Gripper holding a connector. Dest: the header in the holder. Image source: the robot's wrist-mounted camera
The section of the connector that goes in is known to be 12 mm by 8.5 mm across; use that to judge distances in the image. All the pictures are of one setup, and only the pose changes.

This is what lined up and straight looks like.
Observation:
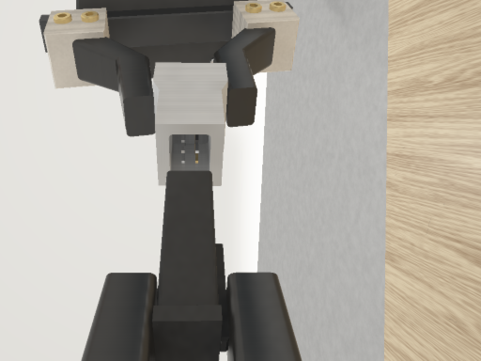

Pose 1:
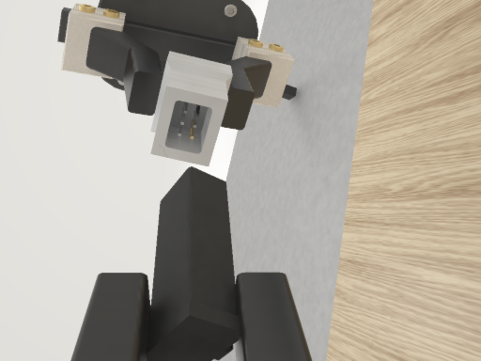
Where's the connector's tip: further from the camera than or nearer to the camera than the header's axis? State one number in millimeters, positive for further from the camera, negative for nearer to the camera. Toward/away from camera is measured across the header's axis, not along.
4.9

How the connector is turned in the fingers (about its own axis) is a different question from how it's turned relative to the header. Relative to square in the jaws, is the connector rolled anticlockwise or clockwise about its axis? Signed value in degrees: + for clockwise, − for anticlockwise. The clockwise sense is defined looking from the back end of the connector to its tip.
31

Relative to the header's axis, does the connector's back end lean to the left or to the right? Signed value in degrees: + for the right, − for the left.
2

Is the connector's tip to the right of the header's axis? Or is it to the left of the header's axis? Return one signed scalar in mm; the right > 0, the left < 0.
1.9

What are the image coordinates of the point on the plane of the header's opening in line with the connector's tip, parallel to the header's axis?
x=195, y=147

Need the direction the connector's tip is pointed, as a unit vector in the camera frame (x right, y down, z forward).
[-0.01, -0.54, 0.84]

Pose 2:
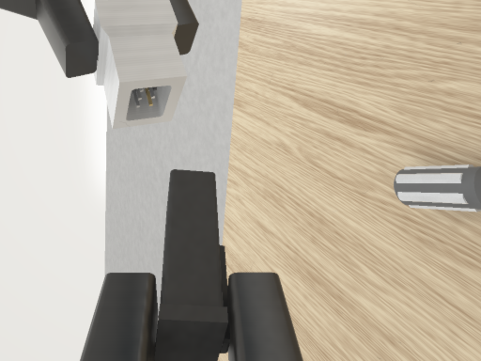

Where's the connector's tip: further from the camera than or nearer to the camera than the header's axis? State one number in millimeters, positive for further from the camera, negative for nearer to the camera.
1.1

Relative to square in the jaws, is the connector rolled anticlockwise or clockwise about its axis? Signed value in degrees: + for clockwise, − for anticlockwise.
6

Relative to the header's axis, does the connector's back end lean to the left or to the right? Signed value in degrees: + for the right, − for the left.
-14

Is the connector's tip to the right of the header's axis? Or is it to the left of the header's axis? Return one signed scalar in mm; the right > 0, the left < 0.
3.3

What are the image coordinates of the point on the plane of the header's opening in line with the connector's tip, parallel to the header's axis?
x=163, y=101

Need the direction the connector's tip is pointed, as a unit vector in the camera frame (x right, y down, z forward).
[-0.01, -0.54, 0.84]

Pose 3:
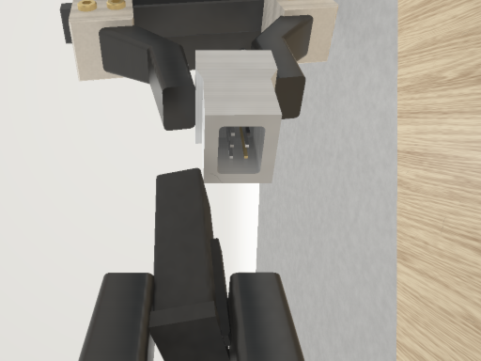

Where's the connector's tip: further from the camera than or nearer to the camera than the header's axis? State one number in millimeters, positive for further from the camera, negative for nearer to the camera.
5.6

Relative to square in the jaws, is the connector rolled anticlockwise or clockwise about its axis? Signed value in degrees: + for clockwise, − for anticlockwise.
-11

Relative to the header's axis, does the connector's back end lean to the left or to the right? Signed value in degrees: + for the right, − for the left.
3

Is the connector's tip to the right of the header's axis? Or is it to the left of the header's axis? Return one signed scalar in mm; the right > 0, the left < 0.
-11.5

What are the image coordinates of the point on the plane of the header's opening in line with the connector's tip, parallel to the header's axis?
x=184, y=175

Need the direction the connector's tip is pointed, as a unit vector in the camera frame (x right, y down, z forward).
[-0.06, -0.54, 0.84]

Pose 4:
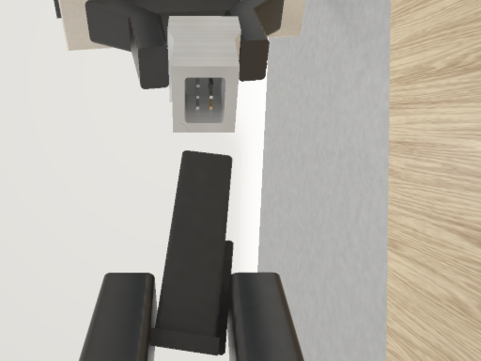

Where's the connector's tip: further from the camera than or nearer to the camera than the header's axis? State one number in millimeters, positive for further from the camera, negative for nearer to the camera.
-0.1

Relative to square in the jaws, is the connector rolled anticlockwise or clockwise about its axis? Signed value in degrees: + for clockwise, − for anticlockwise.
-1

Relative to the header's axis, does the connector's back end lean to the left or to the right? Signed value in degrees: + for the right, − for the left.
-9

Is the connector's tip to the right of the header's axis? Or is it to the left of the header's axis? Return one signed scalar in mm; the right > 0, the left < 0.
0.0

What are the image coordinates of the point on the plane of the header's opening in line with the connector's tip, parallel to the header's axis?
x=204, y=100

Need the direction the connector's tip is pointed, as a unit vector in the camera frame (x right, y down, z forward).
[0.13, -0.84, 0.53]

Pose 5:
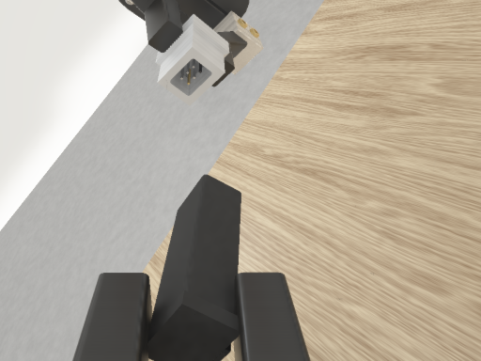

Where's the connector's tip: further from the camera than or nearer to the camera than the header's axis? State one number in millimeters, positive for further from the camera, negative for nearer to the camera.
-7.5

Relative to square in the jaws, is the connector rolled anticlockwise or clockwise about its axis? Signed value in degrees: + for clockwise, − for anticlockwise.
28

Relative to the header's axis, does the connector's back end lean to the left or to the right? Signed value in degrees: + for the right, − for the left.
-6

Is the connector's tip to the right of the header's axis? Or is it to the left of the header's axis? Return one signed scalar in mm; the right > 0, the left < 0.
5.4

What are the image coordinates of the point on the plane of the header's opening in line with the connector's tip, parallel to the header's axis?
x=208, y=58

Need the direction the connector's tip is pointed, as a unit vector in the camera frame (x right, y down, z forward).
[0.13, -0.43, 0.89]

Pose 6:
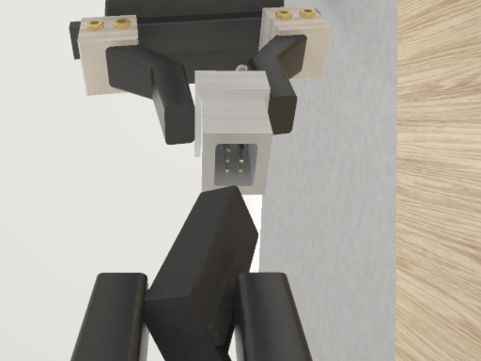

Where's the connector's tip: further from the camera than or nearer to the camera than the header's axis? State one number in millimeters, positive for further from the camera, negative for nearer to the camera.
2.9

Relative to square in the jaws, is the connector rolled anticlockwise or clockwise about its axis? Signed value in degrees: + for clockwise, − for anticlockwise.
-25

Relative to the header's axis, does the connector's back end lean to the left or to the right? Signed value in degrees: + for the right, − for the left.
-17

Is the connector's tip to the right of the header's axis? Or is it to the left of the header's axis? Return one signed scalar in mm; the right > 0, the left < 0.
-2.2

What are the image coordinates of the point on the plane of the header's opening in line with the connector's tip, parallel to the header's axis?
x=226, y=176

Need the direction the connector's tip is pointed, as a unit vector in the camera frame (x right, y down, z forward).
[0.31, -0.32, 0.90]

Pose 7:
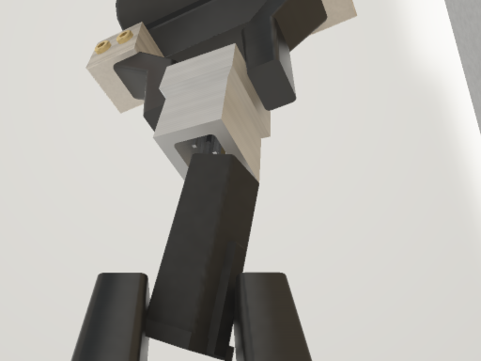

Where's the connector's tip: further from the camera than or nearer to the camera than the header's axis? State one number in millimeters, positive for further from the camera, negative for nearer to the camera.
-3.3

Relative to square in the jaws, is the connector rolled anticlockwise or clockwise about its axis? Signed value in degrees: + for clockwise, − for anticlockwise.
-30

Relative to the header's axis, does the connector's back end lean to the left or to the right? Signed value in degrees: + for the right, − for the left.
-5

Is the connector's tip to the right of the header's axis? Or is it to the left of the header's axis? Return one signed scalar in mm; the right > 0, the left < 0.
3.8

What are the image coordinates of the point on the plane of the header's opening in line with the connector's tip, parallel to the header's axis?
x=228, y=152

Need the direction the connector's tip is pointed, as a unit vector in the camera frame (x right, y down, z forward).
[0.26, -0.81, 0.52]
